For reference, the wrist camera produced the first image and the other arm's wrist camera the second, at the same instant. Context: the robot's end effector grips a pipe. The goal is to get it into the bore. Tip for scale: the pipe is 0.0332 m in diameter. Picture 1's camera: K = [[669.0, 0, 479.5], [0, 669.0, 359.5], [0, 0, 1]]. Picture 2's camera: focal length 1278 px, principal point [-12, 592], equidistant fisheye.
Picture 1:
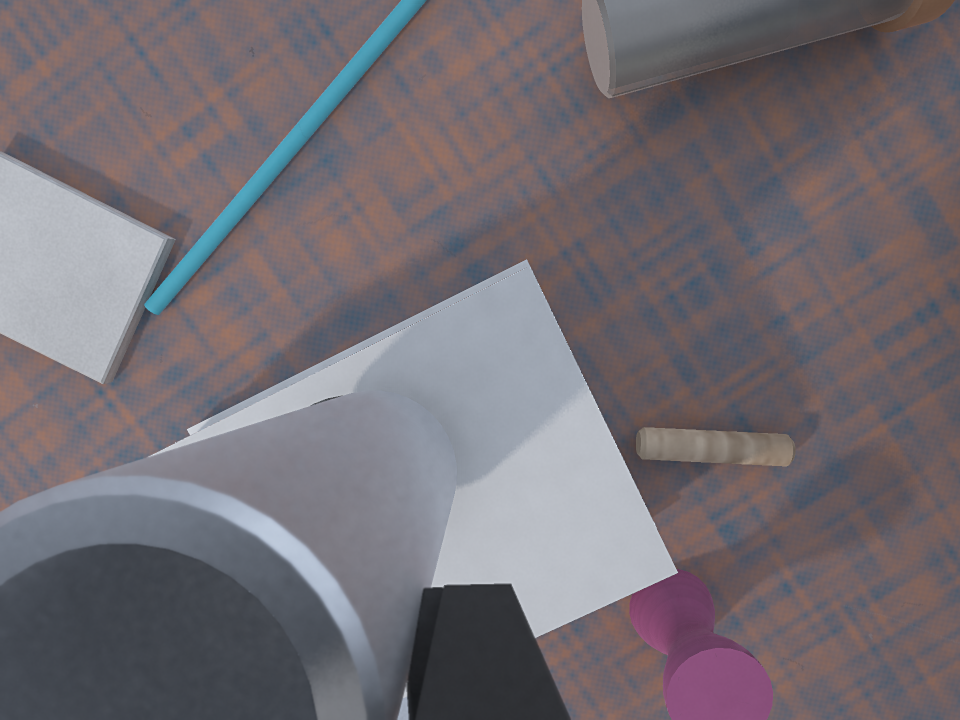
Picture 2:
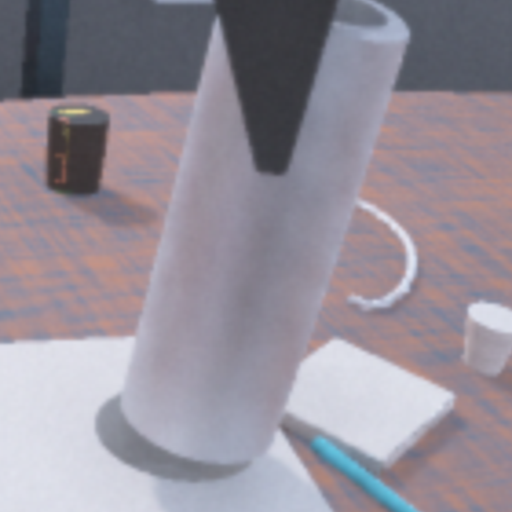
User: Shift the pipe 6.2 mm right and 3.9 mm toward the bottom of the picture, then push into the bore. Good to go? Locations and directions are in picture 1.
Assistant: No. That move goes the wrong way. Swing the pipe's tail end 6° toward the bottom of the picture, pivoting on its tip. Move the pipe 6.2 mm left and 3.9 mm toward the bottom of the picture. Then push it straight in.
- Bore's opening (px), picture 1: [353, 478]
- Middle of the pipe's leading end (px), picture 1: [373, 473]
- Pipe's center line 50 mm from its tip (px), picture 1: [302, 548]
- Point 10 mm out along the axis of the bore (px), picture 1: [342, 493]
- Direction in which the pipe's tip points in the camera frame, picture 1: [0.02, -0.02, 1.00]
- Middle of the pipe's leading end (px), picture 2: [198, 413]
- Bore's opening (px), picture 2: [177, 431]
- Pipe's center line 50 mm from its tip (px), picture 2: [262, 200]
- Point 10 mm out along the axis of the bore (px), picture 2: [184, 392]
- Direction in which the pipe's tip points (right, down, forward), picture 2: [-0.15, 0.72, 0.68]
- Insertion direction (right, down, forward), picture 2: [-0.06, 0.74, 0.67]
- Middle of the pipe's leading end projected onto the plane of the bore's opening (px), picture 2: [191, 450]
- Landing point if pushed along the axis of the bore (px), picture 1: [381, 461]
